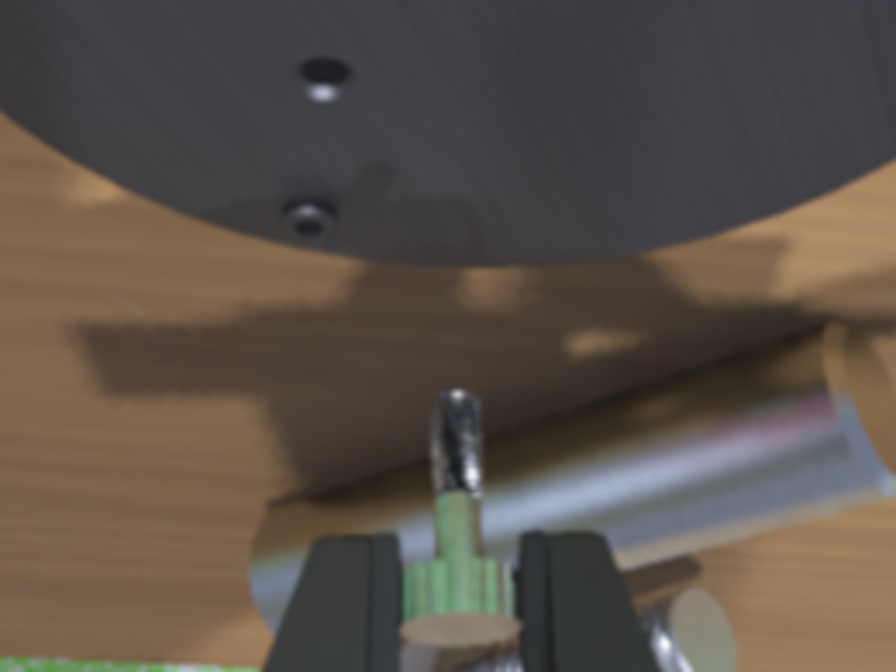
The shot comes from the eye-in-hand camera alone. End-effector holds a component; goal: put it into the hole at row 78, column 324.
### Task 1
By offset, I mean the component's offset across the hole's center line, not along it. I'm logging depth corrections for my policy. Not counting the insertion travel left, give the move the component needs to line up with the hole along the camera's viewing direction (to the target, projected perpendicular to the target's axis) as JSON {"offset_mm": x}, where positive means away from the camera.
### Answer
{"offset_mm": 2}
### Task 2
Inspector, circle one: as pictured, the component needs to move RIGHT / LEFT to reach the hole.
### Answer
Left
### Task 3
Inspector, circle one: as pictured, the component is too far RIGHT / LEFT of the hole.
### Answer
Right
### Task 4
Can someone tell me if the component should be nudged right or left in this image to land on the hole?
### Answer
It should be nudged left.
